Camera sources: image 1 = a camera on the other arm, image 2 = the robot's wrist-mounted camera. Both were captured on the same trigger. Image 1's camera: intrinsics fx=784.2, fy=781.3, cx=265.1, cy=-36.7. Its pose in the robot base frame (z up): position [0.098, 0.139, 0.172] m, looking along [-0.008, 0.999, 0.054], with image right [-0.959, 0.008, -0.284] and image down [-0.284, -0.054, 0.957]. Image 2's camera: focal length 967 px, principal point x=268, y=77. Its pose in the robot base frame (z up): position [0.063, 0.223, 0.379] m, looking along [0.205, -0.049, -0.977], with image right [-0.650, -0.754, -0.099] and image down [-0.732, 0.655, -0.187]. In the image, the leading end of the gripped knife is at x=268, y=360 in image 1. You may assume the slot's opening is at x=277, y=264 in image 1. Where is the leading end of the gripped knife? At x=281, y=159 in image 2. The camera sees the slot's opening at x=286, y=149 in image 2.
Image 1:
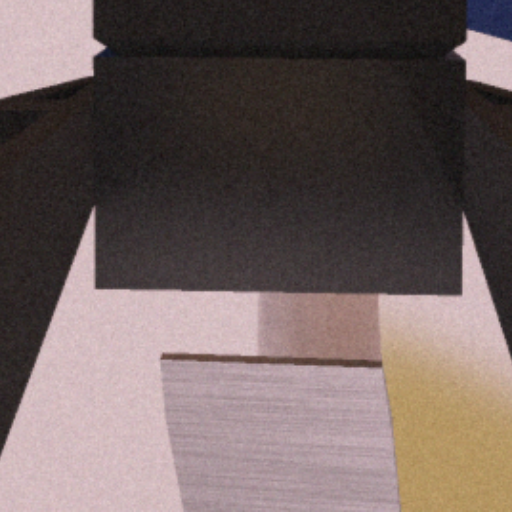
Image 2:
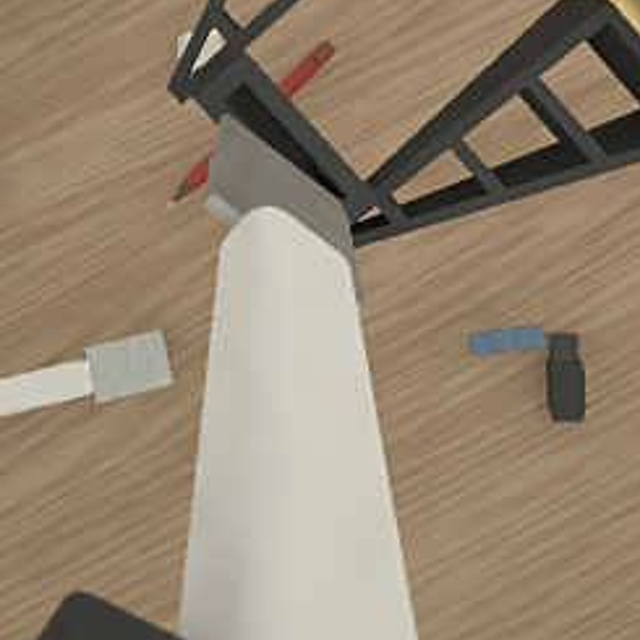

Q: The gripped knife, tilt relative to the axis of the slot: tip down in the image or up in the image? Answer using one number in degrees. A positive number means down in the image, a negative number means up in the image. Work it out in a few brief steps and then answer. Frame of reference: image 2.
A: Tip at x=281, y=159
50 mm back along its center line: x=287, y=305
If it were straight, that would be at x=324, y=206
The difference has a component of 100.5 px down in the image
At about 8.52 px/mm, that's 100.5 / 8.52 = 11.8 mm
Its back end leans asin(11.8 / 50) = 14° that way, so its tip points up in the image
=> -14

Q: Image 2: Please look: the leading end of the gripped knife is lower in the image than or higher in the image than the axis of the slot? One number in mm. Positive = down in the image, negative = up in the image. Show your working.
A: Tip at x=281, y=159, slot at x=286, y=149
Gap along the axis ≈ 11.7 mm
Pushed straight in, it lands at x=275, y=152
Its miss has a component of 3.2 px down in the image
Scale that way ≈ 5.56 px/mm
Offset = 3.2 / 5.56 = 0.6 mm
=> 0.6

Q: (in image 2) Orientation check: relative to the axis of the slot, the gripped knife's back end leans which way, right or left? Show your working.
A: Tip at x=281, y=159
50 mm back along its center line: x=287, y=305
If it were straight, that would be at x=324, y=206
The difference has a component of 35.8 px left
At about 8.51 px/mm, that's 35.8 / 8.51 = 4.2 mm
Its back end leans asin(4.2 / 50) = 5° that way, so its tip points right
=> Left

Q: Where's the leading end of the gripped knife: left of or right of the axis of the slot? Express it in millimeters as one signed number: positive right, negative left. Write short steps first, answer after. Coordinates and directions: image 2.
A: Tip at x=281, y=159, slot at x=286, y=149
Gap along the axis ≈ 11.7 mm
Pushed straight in, it lands at x=275, y=152
Its miss has a component of 11.9 px left
Scale that way ≈ 5.54 px/mm
Offset = 11.9 / 5.54 = 2.1 mm
=> -2.1

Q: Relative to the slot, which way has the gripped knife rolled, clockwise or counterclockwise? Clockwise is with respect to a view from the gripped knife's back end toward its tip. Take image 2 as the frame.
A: Counterclockwise
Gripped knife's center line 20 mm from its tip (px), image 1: x=288, y=499
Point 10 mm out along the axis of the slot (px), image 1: x=277, y=355
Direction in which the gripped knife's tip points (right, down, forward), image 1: [-0.12, -0.96, -0.27]
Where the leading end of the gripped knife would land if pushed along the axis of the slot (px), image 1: x=268, y=256
